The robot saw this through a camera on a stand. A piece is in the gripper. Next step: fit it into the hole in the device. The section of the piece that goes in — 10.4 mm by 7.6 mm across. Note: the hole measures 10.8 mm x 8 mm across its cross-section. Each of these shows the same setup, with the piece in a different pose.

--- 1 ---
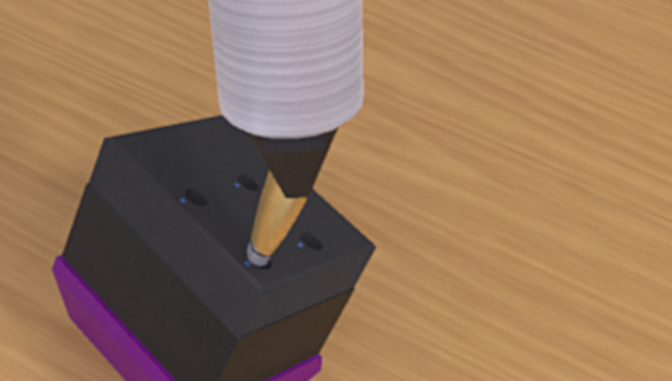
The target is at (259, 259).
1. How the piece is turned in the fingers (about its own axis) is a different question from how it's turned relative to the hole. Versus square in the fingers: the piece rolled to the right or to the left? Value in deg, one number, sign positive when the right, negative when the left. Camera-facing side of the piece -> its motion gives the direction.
+8.0

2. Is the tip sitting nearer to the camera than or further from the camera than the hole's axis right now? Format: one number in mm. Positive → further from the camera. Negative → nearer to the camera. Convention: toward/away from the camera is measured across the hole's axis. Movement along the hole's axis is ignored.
-2.4
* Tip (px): (256, 256)
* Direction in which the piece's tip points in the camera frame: [-0.36, 0.77, 0.52]

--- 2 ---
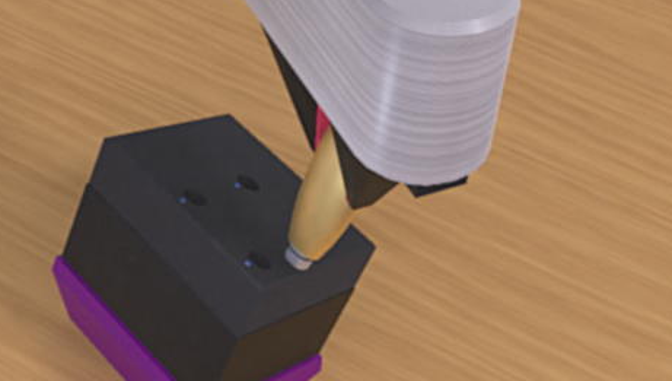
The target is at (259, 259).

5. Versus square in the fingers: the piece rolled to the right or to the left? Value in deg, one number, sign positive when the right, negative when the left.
+21.6
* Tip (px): (296, 260)
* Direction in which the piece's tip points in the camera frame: [-0.39, 0.76, 0.53]

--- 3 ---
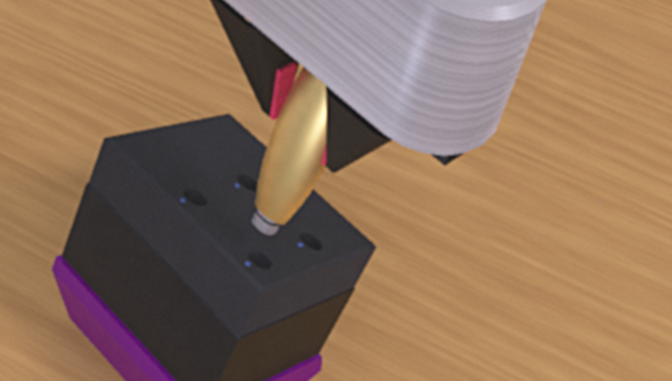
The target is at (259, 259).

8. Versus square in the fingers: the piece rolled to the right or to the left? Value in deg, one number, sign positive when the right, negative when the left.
0.0

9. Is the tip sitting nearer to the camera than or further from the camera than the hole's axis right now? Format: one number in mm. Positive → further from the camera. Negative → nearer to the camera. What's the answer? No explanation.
+2.6
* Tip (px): (264, 226)
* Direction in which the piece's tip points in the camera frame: [-0.38, 0.77, 0.52]
